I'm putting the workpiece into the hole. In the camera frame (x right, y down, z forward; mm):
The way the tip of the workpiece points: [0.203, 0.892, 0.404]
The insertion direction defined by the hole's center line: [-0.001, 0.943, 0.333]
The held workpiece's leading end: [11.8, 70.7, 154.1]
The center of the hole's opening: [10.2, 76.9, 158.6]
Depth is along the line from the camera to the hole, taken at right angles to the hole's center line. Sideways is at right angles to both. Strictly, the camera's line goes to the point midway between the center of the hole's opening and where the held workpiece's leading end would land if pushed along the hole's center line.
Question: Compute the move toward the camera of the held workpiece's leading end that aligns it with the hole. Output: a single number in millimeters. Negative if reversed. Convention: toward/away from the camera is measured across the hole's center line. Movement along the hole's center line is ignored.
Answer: -2.0
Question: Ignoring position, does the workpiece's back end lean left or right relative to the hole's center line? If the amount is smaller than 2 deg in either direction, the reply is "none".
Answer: left
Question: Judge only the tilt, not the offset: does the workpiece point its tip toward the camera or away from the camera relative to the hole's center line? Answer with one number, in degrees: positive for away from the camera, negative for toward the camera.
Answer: 6
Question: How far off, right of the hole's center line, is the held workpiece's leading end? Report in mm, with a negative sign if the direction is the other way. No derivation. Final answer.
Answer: 1.8
